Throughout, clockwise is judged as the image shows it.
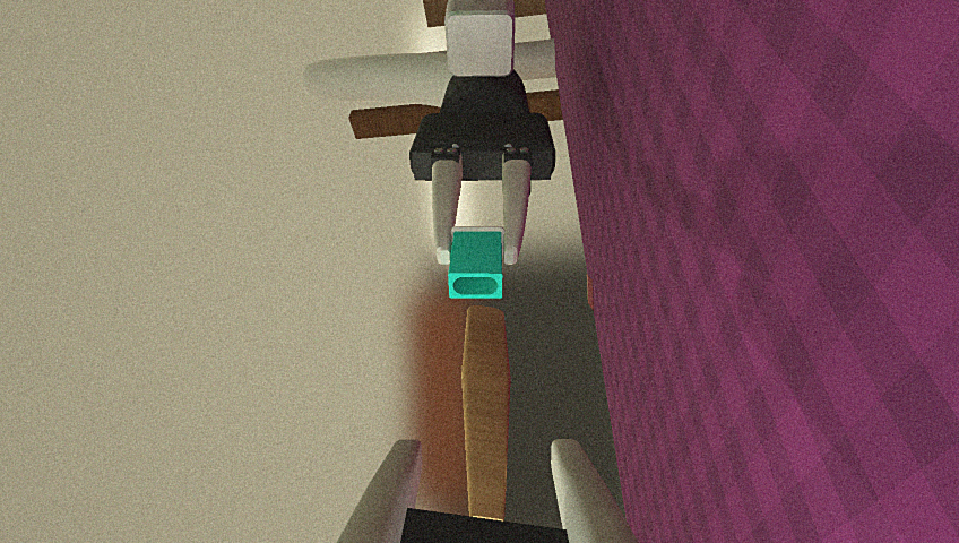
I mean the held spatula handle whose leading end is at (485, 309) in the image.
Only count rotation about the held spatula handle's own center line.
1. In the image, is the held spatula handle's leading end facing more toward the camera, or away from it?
Away

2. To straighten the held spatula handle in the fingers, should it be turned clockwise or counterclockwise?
Counterclockwise

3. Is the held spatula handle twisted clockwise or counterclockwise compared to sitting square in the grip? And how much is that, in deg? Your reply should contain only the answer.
Clockwise, 9°
